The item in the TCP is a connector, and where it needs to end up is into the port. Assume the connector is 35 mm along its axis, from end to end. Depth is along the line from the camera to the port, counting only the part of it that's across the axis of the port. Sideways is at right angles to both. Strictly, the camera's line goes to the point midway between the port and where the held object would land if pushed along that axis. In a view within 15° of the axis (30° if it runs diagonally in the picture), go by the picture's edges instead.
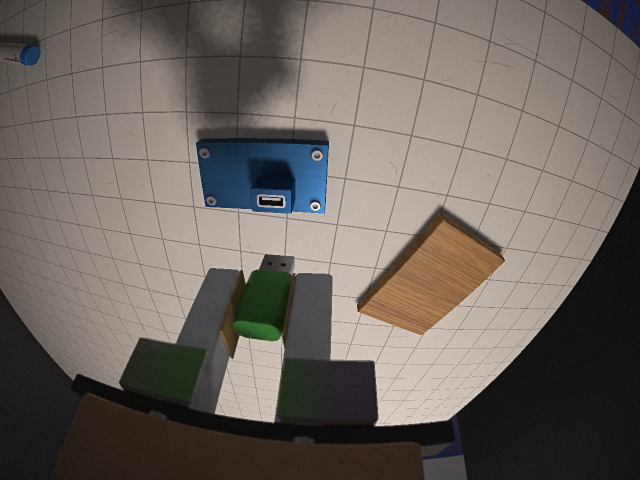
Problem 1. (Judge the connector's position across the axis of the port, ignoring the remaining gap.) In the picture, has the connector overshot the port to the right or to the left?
It has overshot to the right.

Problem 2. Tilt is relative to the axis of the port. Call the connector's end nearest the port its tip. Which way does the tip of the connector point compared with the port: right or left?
Right
